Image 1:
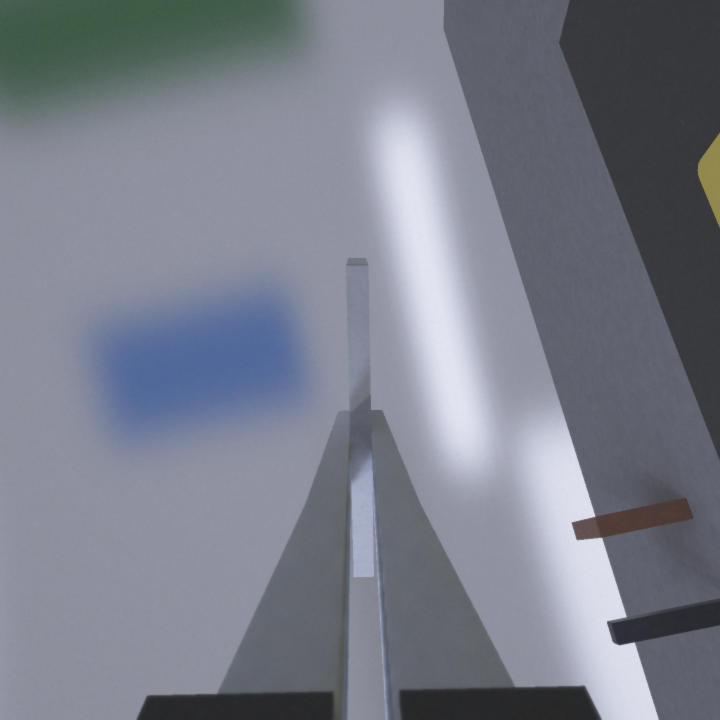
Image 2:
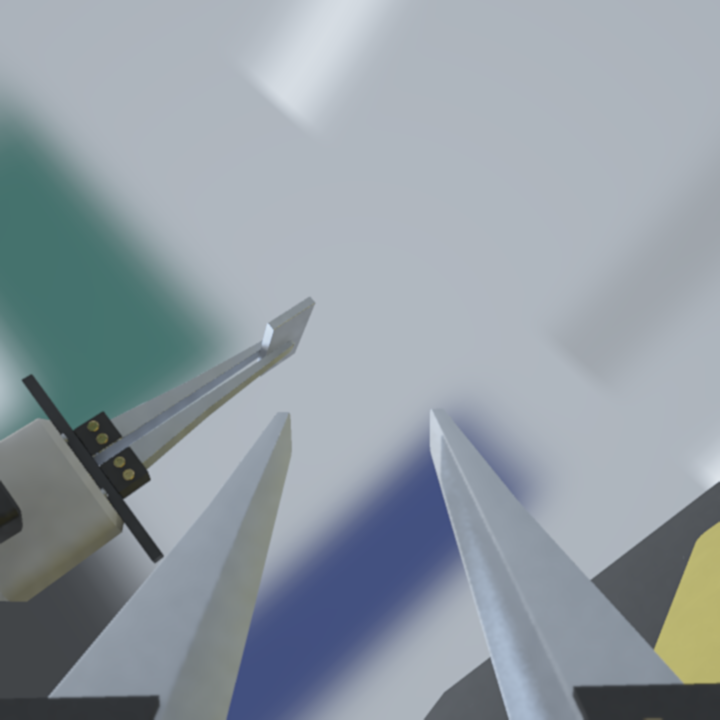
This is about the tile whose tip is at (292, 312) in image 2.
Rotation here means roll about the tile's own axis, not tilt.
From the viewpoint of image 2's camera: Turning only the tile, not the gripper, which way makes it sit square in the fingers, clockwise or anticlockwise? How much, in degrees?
0°
